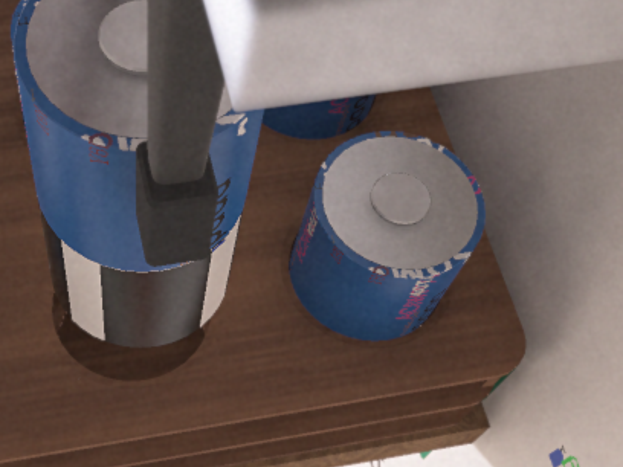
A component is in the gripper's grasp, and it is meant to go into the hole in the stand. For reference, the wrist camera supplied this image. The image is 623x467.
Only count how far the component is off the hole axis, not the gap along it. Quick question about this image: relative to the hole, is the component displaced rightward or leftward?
It's displaced rightward.

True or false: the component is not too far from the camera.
True

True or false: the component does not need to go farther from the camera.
False

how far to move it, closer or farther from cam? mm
farther, 4.7 mm
